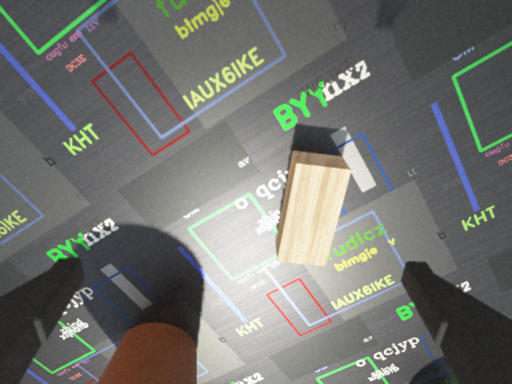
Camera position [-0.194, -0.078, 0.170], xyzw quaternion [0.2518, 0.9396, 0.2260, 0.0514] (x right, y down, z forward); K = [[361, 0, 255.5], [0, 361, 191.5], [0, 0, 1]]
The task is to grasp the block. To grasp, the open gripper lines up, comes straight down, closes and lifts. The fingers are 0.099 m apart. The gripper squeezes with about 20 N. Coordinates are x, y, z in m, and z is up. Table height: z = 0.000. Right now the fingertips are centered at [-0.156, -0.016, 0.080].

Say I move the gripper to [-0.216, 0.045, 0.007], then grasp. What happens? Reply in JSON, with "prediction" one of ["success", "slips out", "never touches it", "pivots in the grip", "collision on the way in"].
{"prediction": "collision on the way in"}

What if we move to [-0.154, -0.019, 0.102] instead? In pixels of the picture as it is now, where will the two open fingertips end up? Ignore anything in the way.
[35, 318] and [423, 321]

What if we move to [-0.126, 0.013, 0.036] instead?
[116, 276] and [326, 278]
